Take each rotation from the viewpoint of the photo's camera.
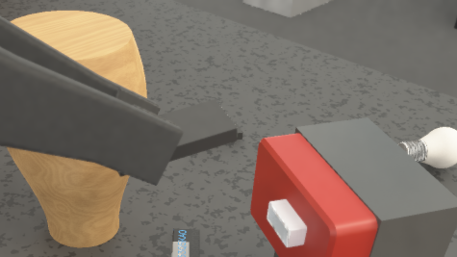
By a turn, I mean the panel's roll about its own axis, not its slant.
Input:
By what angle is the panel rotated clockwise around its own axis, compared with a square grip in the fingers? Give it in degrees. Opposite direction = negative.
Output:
+20
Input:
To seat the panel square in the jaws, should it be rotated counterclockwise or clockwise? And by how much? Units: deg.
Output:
counterclockwise, 20°
